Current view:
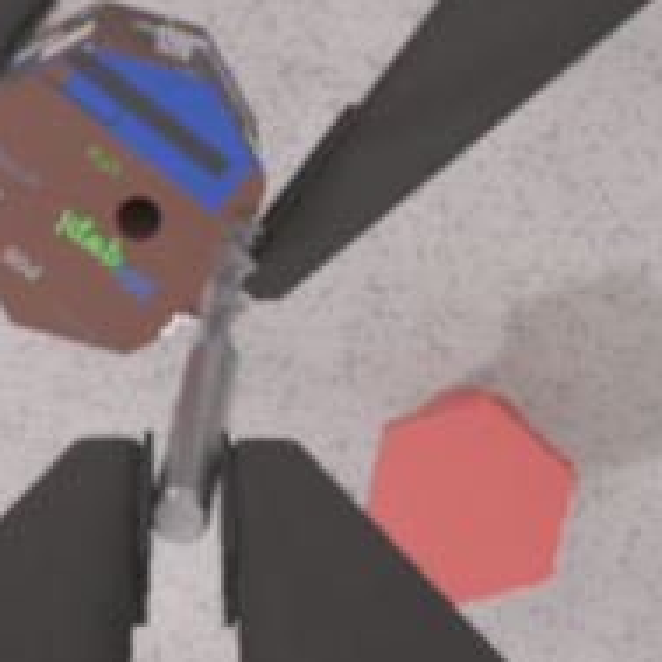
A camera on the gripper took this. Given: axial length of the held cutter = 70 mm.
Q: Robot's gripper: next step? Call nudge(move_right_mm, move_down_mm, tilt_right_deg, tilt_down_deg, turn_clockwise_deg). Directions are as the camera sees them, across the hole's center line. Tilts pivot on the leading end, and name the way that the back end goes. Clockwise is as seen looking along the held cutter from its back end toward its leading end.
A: nudge(-11.3, -0.3, 5, -5, 0)
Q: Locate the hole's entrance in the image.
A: (138,218)
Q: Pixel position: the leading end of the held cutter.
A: (241,225)
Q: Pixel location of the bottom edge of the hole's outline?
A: (138,241)
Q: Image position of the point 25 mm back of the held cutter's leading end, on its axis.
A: (224,308)
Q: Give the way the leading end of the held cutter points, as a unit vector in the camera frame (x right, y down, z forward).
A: [0.12, -0.38, 0.92]
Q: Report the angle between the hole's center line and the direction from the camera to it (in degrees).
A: 14
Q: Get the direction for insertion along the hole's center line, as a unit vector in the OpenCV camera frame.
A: [0.03, -0.30, 0.95]
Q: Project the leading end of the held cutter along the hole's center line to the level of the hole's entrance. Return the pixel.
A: (241,221)
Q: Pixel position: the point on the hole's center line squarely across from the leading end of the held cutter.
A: (138,222)
